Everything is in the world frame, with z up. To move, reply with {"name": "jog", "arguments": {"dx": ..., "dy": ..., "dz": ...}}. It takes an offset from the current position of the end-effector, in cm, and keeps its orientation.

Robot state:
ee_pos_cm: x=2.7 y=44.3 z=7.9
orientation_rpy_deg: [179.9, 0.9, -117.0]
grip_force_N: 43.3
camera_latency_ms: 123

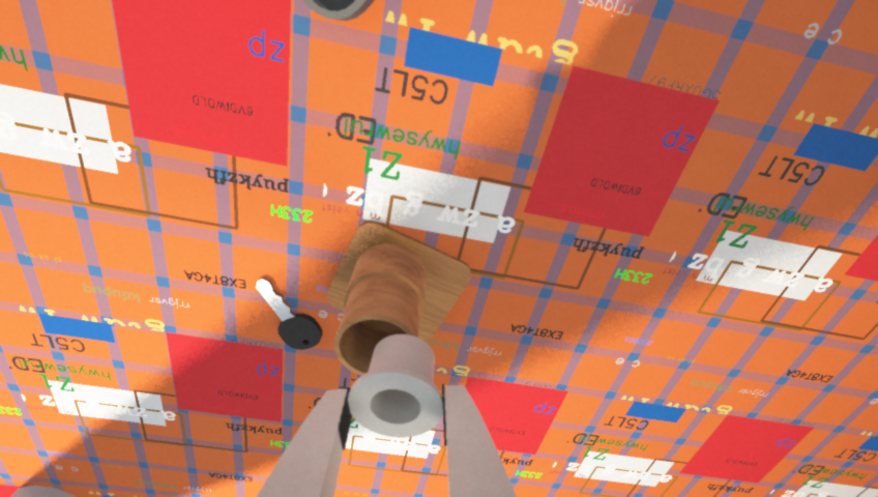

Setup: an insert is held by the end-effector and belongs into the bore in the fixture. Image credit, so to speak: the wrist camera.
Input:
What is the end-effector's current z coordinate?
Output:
7.9
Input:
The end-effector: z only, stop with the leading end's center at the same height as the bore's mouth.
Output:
{"name": "jog", "arguments": {"dx": 0.0, "dy": 0.0, "dz": -0.5}}
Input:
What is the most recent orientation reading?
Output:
[179.9, 0.9, -117.0]
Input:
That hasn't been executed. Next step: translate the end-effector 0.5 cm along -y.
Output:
{"name": "jog", "arguments": {"dx": 0.0, "dy": -0.5, "dz": 0.0}}
